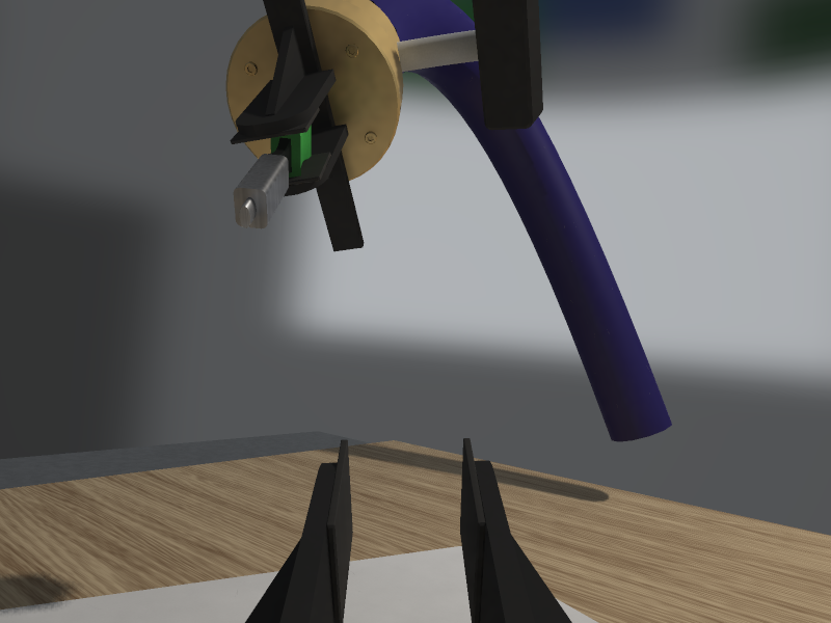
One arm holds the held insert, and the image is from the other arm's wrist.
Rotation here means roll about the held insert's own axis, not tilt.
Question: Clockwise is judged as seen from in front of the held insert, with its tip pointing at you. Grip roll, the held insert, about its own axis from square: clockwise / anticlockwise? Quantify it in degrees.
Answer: clockwise, 15°
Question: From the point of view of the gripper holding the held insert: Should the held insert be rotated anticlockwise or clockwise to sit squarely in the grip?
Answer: clockwise
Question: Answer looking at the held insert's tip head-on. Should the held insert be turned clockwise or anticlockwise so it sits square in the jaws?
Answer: anticlockwise
